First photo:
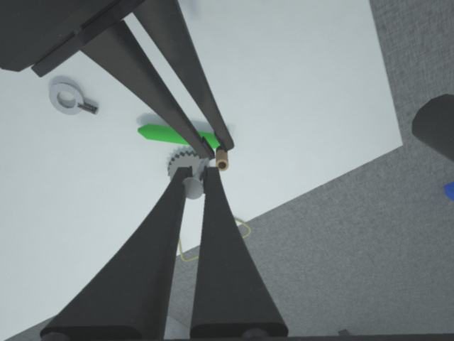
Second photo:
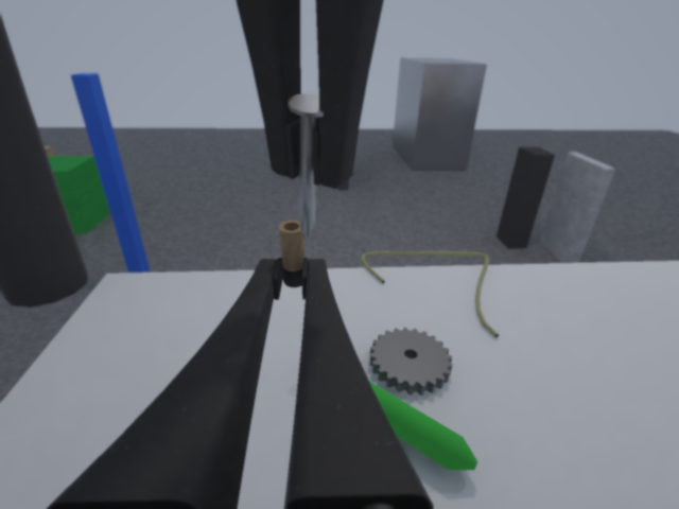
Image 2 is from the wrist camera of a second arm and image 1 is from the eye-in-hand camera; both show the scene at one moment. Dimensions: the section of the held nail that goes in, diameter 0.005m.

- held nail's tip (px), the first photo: (207, 158)
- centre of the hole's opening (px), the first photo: (222, 165)
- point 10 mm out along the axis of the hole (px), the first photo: (222, 172)
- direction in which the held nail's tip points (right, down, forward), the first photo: [0.11, -0.38, 0.92]
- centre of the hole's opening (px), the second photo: (291, 226)
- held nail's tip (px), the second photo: (305, 239)
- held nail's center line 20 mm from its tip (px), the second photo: (307, 187)
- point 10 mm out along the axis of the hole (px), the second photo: (289, 200)
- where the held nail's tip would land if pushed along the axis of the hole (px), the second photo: (305, 240)
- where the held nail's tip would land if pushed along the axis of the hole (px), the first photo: (207, 158)
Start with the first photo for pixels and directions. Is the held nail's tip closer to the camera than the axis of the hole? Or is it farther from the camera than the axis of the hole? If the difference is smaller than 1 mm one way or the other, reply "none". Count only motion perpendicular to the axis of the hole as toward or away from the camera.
closer
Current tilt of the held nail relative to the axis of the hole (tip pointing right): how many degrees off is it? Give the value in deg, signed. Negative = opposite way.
8
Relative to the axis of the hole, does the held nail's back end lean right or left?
left
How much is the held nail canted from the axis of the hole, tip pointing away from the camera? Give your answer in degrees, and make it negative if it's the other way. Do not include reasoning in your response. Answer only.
5
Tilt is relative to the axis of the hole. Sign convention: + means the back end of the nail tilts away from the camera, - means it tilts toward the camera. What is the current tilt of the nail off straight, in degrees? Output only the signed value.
-5
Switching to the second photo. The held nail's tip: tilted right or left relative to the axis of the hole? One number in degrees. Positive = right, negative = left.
-3
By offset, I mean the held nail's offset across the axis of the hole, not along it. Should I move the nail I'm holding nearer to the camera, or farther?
I should move it farther.
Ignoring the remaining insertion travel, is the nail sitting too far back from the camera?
No.
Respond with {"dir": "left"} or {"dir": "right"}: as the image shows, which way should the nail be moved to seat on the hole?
{"dir": "left"}
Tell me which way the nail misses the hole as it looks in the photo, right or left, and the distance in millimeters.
Right, 4.6 millimeters
